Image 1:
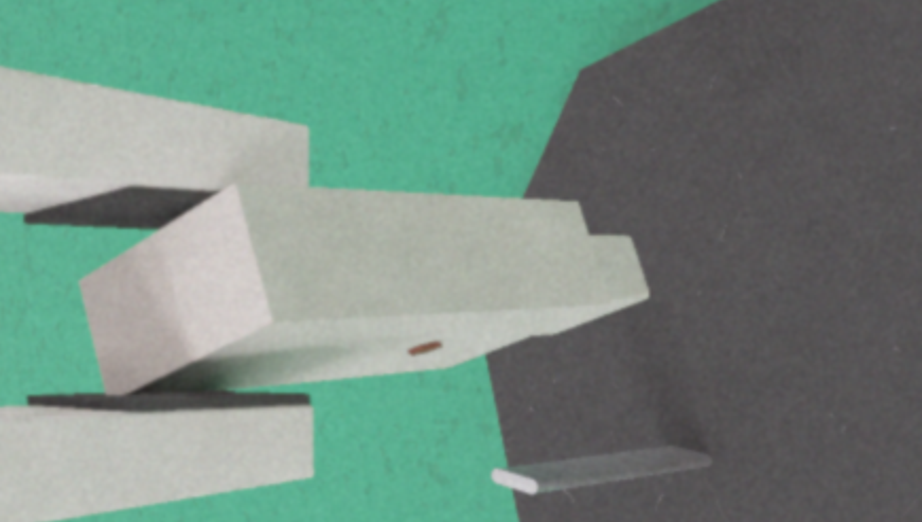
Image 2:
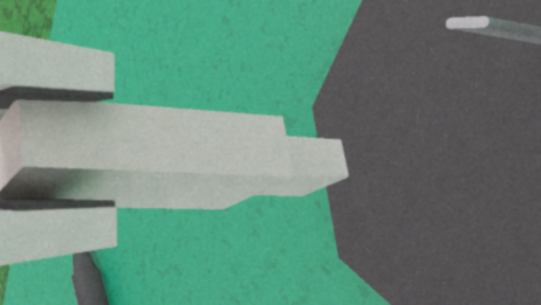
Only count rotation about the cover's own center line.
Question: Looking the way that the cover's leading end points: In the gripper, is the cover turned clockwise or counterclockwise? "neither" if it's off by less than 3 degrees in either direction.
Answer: counterclockwise
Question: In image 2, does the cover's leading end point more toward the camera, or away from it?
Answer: away
